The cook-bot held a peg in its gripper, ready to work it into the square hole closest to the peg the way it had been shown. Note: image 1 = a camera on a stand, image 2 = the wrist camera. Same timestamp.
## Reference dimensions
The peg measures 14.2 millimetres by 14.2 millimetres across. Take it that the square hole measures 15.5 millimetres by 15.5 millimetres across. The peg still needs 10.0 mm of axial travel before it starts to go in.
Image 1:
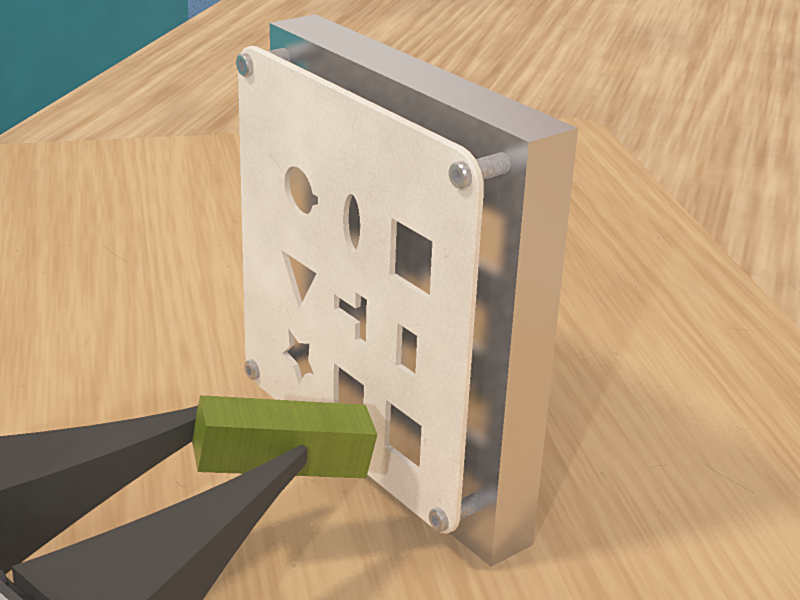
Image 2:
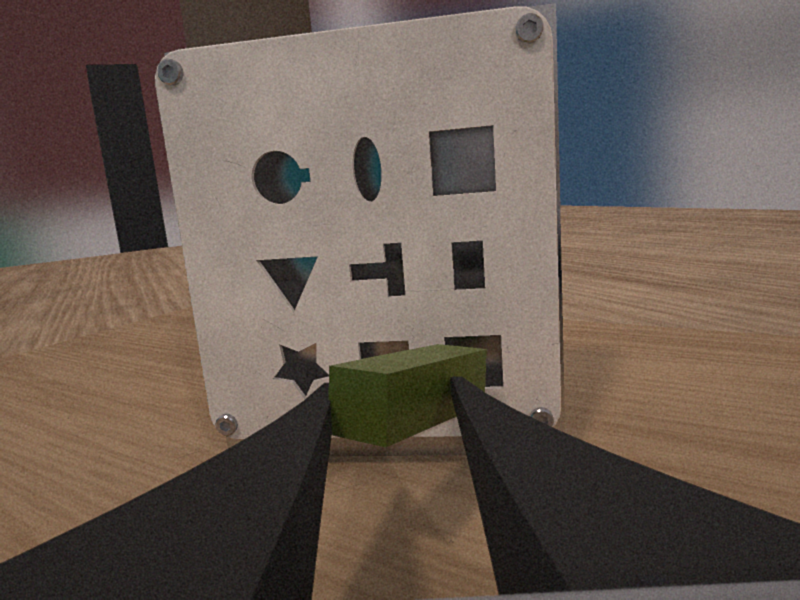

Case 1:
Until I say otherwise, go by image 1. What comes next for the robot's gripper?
Swing the peg's tail end 24 degrees toward the bottom of the picture and 11 degrees toward the viewer, pivoting on its tip. Turn it 3 degrees anticlockwise, as seen from its tail end. Move the peg 2.6 mm toward the bottom of the picture and 2.0 mm toward the viewer. Then slide it straight in.
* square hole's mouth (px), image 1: (402, 436)
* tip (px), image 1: (366, 441)
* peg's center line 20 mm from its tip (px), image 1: (293, 437)
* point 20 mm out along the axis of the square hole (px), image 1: (342, 461)
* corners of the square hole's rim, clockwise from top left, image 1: (385, 399), (421, 426), (419, 473), (384, 446)
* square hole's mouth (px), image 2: (473, 362)
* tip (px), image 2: (460, 373)
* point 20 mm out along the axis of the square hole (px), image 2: (472, 389)
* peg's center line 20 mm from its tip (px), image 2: (421, 385)
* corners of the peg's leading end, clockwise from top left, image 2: (437, 344), (486, 349), (484, 404), (435, 396)
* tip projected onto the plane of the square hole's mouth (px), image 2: (461, 361)
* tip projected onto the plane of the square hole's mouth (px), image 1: (395, 429)

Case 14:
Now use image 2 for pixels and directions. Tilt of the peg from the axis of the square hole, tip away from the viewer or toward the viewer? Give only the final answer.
away

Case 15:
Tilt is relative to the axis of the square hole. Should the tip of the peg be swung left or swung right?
It should be swung left.

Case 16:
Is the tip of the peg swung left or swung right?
It's swung right.
